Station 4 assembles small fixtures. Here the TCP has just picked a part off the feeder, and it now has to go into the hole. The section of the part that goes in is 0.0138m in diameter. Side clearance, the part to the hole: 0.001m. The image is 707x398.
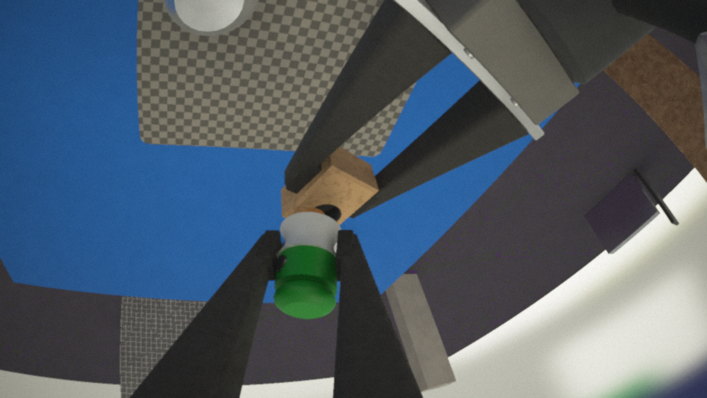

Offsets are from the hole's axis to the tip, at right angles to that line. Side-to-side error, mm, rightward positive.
-6.5 mm
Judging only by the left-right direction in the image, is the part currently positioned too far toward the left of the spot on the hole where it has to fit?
Yes
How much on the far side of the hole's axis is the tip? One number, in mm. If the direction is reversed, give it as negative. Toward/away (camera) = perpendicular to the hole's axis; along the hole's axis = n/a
-7.2
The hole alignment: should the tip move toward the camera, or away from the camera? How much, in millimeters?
away, 7.2 mm
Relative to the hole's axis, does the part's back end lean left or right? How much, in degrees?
left, 9°
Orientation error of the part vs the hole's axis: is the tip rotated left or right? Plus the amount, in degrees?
right, 9°
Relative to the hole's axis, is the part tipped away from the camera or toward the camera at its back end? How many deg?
0°
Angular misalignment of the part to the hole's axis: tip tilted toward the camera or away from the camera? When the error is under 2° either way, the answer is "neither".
neither
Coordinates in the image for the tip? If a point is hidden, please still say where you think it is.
(312, 216)
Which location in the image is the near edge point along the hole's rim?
(323, 205)
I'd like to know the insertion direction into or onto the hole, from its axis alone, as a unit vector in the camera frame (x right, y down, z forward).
[-0.16, -0.72, 0.67]
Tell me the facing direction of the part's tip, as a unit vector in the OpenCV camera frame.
[0.00, -0.74, 0.68]
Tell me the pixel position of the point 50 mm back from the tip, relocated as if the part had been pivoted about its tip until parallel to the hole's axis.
(323, 306)
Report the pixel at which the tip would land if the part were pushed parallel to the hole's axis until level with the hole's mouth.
(311, 207)
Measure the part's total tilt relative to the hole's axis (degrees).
9°
